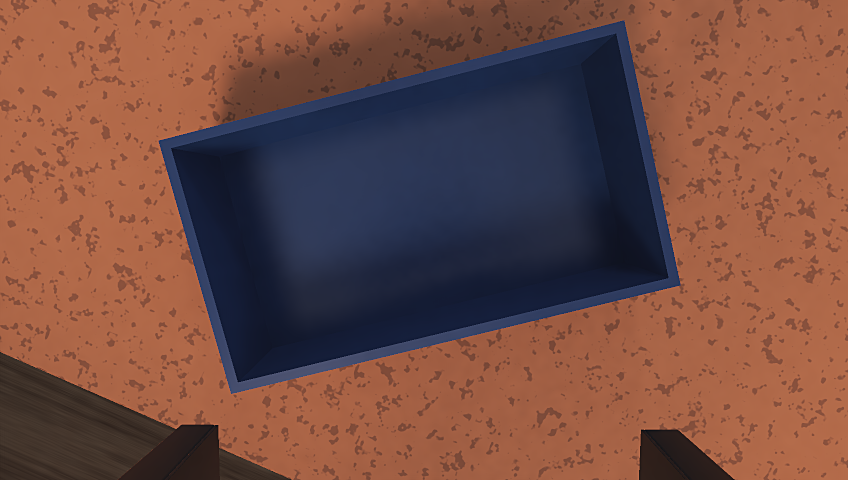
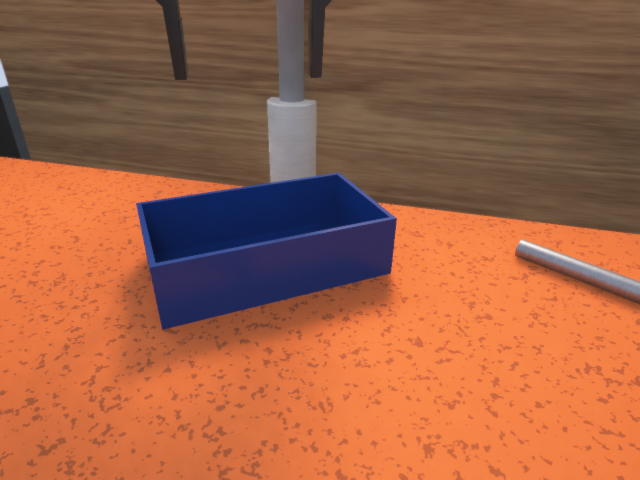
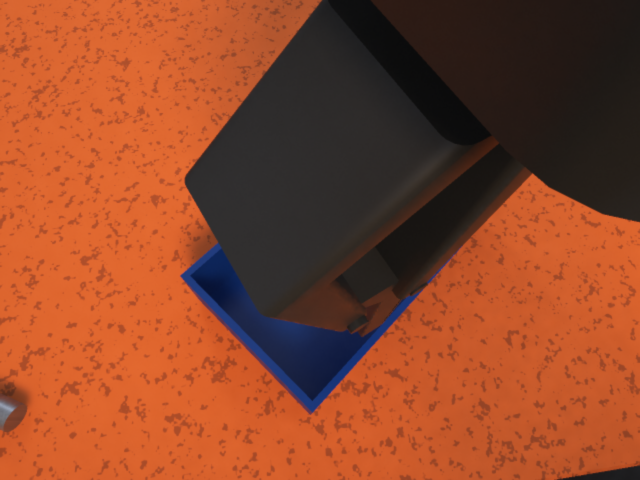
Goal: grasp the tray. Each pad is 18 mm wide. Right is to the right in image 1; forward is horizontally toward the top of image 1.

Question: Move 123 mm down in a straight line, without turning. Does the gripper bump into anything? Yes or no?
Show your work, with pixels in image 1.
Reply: Path of the gripper's tip: (428, 464) to (429, 329)
Height above the table: 144 mm to 21 mm
After 93 mm, a finger hits the tray at (308, 368).
Answer: Yes
